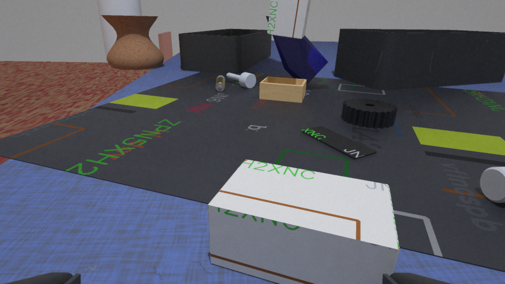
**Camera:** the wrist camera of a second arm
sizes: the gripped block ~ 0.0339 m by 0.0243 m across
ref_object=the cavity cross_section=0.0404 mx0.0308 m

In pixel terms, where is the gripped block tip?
(286,35)

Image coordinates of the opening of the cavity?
(284,80)

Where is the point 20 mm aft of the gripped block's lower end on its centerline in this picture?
(289,13)

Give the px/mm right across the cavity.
1.0

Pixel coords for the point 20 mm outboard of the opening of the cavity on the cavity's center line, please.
(285,61)

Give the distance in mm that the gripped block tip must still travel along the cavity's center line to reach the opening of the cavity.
45 mm

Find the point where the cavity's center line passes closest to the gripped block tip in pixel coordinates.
(286,35)

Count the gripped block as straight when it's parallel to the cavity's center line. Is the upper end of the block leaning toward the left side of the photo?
No

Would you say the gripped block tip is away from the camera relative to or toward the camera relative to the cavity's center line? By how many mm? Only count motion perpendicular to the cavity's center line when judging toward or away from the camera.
Unclear from this view: somewhere between 2 mm toward and 20 mm away. A closer look or another angle would help.

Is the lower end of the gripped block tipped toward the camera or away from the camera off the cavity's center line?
Away

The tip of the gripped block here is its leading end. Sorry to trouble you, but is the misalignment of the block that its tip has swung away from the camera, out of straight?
Yes
